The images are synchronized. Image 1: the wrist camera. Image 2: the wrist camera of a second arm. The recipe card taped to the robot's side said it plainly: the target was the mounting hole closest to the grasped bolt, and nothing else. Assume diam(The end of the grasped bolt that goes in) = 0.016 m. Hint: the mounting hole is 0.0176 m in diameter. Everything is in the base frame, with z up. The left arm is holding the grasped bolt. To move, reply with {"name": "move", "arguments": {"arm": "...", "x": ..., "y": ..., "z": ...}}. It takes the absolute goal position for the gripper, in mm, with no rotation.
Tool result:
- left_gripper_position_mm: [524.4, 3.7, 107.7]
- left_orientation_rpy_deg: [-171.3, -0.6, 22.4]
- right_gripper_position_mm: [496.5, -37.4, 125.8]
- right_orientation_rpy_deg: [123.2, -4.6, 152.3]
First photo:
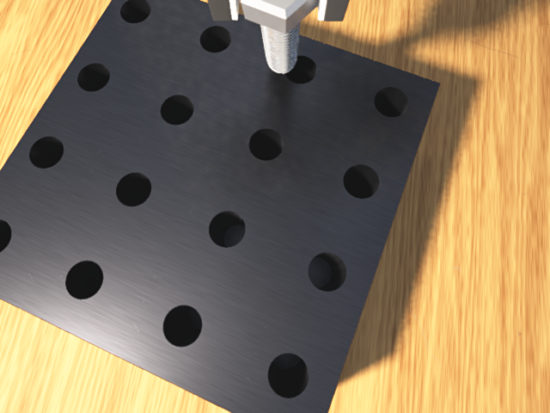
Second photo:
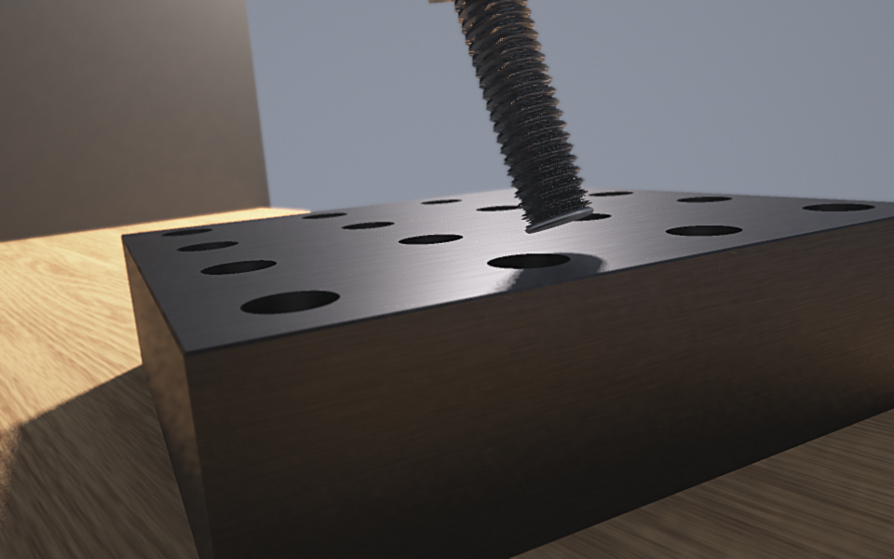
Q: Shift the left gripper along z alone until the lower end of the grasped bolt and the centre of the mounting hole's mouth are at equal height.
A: {"name": "move", "arguments": {"arm": "left", "x": 524.4, "y": 3.7, "z": 101.2}}

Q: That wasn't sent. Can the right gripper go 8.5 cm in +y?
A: {"name": "move", "arguments": {"arm": "right", "x": 496.5, "y": 47.6, "z": 125.8}}
